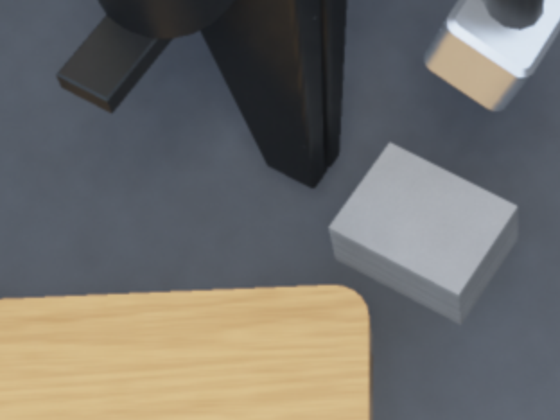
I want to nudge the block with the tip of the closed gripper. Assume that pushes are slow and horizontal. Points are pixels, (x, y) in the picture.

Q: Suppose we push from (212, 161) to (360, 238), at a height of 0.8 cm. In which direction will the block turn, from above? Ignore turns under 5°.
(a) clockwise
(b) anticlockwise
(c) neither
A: b
